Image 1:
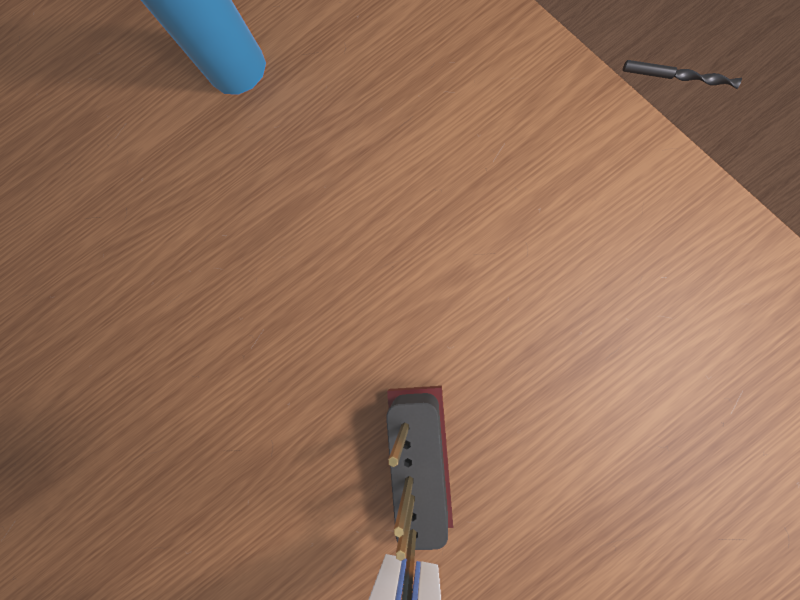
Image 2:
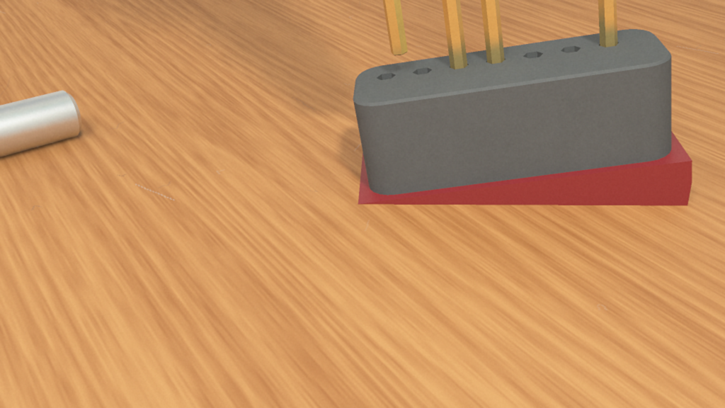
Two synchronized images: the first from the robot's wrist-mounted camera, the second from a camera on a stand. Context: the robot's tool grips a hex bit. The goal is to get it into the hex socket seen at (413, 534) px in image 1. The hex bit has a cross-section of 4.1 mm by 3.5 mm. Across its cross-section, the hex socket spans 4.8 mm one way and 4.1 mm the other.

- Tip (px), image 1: x=412, y=532
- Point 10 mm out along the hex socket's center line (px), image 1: x=412, y=547
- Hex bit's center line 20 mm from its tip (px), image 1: x=410, y=559
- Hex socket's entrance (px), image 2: x=386, y=76
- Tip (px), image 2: x=399, y=52
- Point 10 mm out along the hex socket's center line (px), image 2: x=379, y=36
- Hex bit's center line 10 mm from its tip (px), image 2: x=393, y=12
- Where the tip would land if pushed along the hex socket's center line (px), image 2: x=402, y=74
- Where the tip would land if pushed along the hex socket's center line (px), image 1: x=413, y=526
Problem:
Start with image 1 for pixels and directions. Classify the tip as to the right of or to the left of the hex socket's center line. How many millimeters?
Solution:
0.7 mm left
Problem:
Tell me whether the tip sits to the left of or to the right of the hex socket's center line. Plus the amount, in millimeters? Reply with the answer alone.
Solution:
0.7 mm left
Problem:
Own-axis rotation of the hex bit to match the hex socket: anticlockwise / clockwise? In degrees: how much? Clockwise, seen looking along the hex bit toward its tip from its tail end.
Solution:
Unclear from this view: somewhere between 3° clockwise and 25° anticlockwise. I'd look again from closer, or from another side.
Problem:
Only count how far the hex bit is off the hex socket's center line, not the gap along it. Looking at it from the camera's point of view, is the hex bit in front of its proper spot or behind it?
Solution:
front
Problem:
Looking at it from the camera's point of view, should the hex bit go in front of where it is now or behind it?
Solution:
behind
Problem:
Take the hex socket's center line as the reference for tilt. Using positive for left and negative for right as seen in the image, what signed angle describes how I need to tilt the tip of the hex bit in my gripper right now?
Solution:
-2°
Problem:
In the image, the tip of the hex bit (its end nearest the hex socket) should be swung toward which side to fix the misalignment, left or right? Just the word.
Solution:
right
